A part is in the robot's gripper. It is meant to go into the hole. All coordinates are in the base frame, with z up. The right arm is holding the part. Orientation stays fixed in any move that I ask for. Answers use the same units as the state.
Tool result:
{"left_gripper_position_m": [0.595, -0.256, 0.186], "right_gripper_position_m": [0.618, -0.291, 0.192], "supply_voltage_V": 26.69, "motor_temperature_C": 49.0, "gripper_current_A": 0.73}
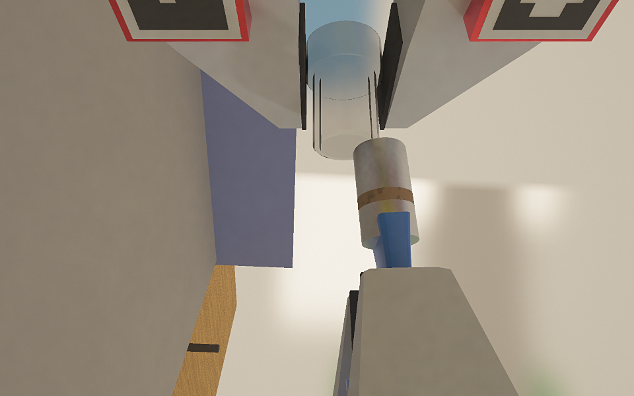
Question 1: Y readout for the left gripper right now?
-0.256
